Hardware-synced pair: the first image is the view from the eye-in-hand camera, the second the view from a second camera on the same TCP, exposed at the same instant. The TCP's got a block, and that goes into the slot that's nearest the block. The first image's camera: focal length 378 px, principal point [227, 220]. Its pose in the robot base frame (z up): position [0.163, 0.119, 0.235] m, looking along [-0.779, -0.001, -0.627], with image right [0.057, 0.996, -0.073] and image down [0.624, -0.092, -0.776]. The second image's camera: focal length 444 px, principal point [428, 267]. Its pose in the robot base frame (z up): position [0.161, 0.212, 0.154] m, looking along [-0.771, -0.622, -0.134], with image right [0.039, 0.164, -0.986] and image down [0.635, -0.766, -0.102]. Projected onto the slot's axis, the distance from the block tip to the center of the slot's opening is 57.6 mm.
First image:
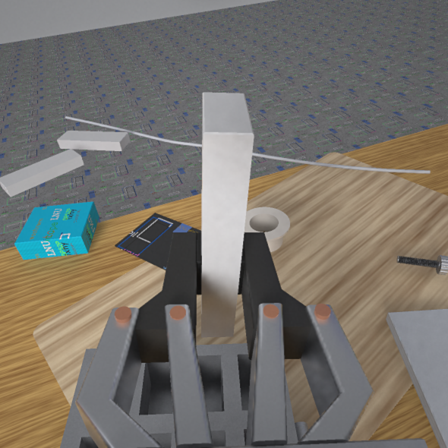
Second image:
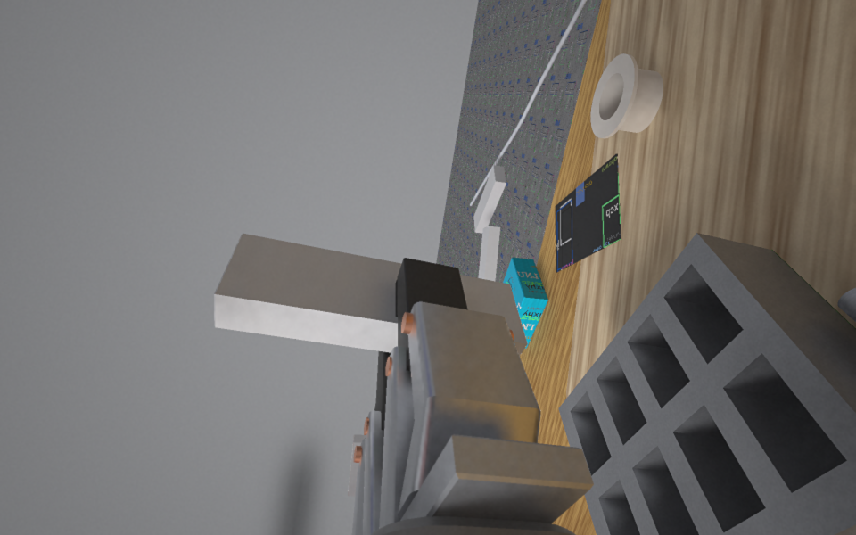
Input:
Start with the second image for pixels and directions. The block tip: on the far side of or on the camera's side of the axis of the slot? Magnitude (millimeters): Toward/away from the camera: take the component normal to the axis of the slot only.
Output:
2.3 mm to the camera's side

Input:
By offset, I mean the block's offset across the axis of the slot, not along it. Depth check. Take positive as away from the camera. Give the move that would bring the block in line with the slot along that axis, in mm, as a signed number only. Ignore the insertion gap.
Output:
+2.3

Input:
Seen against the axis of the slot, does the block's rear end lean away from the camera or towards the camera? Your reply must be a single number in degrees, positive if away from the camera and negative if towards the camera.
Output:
-2

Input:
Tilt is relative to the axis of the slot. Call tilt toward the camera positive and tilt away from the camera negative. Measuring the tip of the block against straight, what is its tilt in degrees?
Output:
-2°
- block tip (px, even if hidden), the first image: [216, 309]
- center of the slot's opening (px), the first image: [207, 382]
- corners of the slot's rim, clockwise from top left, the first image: [191, 356], [221, 355], [224, 411], [190, 412]
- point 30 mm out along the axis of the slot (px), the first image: [206, 349]
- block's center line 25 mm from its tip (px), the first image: [218, 269]
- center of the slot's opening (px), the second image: [655, 359]
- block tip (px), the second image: [511, 325]
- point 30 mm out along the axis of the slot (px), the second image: [580, 347]
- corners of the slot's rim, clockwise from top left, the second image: [650, 313], [690, 380], [661, 408], [627, 341]
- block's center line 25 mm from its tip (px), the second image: [439, 313]
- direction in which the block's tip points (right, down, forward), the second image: [0.96, 0.18, 0.22]
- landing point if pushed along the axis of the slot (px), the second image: [661, 349]
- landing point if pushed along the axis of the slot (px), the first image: [215, 380]
